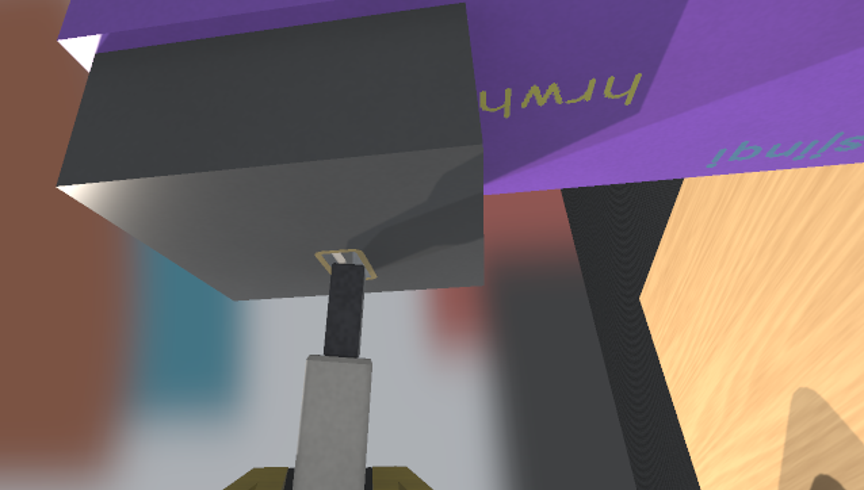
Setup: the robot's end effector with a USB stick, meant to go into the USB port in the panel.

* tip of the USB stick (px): (349, 270)
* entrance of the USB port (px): (347, 266)
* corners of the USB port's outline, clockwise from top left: (320, 253), (355, 251), (371, 277), (340, 279)
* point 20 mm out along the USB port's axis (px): (346, 411)
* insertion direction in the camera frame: [-0.01, -0.88, 0.48]
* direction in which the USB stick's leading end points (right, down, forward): [0.07, -0.94, 0.32]
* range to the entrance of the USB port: 8.4 cm
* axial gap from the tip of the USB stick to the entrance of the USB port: 1.3 mm
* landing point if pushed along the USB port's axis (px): (349, 261)
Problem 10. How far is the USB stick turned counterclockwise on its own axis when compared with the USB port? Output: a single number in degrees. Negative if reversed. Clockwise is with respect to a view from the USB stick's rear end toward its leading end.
-11
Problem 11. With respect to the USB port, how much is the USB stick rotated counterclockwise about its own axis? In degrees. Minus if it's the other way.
-11
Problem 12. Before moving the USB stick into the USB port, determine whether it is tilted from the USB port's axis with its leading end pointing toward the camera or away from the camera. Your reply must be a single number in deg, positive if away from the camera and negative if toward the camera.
-10
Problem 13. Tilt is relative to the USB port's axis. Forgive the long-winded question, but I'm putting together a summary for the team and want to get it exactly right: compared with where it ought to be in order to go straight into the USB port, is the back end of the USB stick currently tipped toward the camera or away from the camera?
Away
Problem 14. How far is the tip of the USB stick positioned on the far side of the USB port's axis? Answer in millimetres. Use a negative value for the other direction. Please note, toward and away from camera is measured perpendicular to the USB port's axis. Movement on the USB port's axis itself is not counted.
-2.2
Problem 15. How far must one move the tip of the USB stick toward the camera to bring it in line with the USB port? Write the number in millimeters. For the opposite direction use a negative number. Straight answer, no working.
-2.2
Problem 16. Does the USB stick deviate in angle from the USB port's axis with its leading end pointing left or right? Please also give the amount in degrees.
right, 4°
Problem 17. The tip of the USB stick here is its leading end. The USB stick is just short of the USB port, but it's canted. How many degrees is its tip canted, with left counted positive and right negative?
-4°
